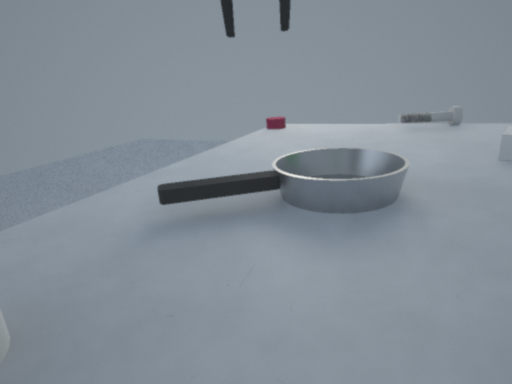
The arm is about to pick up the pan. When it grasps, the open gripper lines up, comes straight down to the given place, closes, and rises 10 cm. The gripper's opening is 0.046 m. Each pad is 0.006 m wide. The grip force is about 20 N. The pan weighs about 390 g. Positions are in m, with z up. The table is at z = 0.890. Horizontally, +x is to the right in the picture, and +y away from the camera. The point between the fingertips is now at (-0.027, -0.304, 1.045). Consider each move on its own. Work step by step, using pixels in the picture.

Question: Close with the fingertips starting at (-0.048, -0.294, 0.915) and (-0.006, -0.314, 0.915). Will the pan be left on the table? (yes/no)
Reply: Open fingertips: (244, 179) and (287, 182)
Their height above the table: 0.025 m
Way in: a finger hits the pan at (288, 174).
Answer: yes

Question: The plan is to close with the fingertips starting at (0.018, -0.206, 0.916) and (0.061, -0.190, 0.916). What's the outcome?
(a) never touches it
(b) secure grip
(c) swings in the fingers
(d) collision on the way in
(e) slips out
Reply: Open fingertips: (300, 155) and (333, 150)
Their height above the table: 0.026 m
Way in: clear.
Between the pads: nothing. They close 0.008 m to the side of it.
Answer: a

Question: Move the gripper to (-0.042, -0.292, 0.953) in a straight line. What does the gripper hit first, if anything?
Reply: Path of the gripper's tip: (256, 34) to (247, 140)
Height above the table: 0.155 m to 0.063 m
Nothing is in the way.
Answer: Nothing

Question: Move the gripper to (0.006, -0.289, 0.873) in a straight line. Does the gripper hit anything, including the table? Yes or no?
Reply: Path of the gripper's tip: (256, 34) to (299, 213)
Height above the table: 0.155 m to -0.017 m
After 0.130 m, a finger hits the pan at (265, 171).
Answer: Yes
